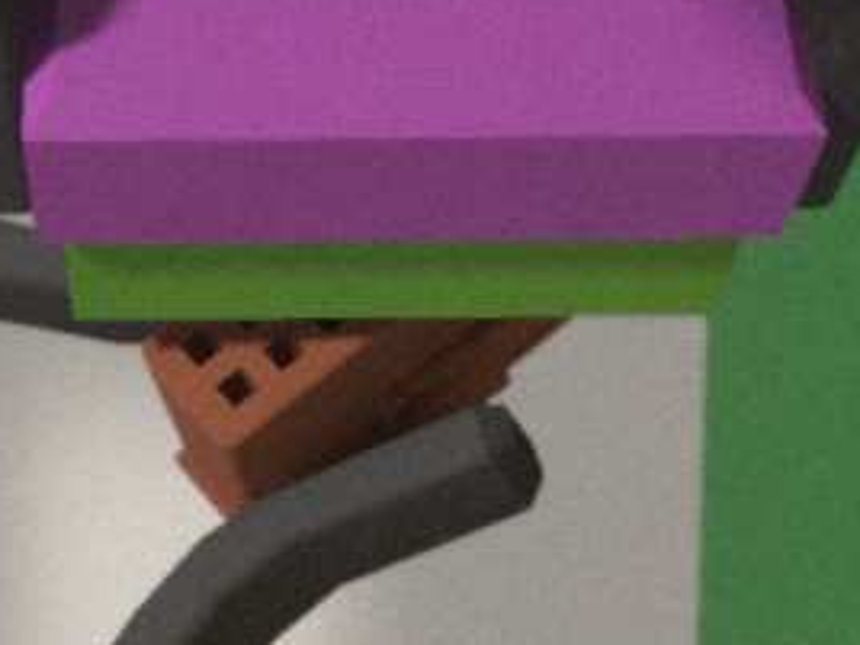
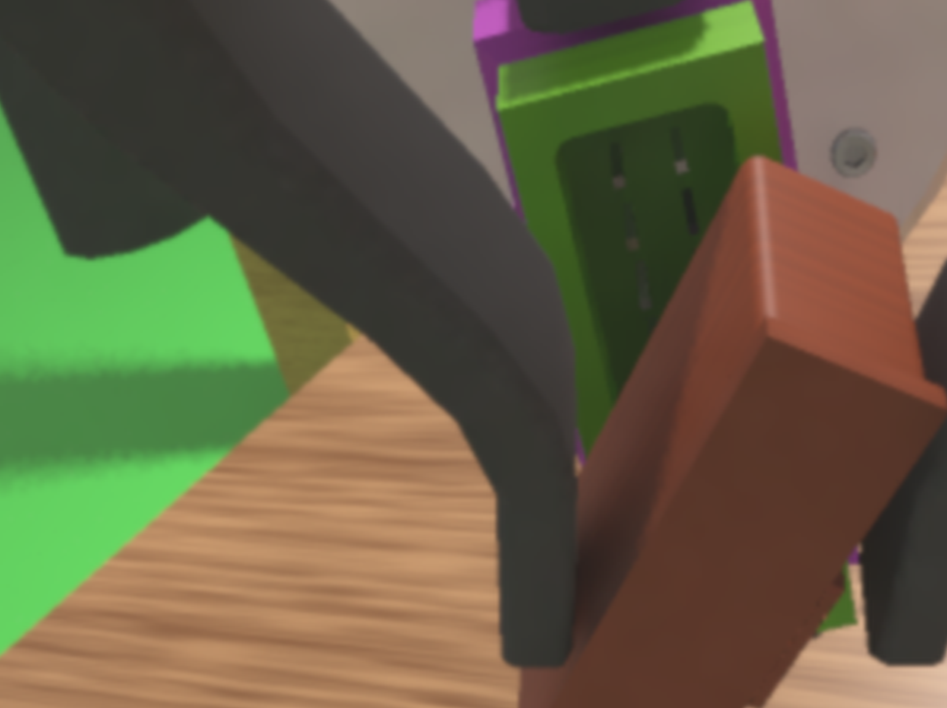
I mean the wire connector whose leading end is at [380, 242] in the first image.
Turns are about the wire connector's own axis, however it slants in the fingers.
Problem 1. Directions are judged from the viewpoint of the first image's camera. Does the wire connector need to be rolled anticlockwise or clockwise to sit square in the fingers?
clockwise

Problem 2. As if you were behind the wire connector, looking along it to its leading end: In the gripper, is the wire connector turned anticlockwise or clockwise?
clockwise

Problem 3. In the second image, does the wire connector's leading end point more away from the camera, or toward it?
away
